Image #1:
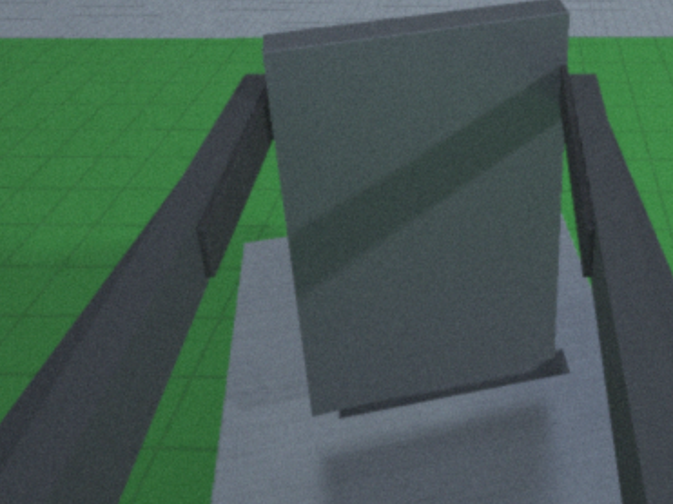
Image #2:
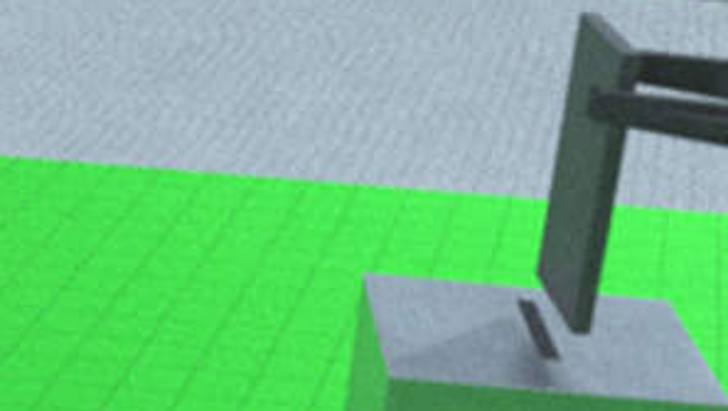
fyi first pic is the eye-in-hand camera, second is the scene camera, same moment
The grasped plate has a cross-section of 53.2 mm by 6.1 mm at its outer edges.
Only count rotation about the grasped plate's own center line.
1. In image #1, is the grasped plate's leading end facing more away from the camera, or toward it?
Away
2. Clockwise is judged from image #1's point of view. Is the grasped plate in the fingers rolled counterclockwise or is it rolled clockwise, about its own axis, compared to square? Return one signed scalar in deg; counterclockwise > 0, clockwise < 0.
15
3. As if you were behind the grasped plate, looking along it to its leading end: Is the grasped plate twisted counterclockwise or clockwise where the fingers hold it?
Counterclockwise
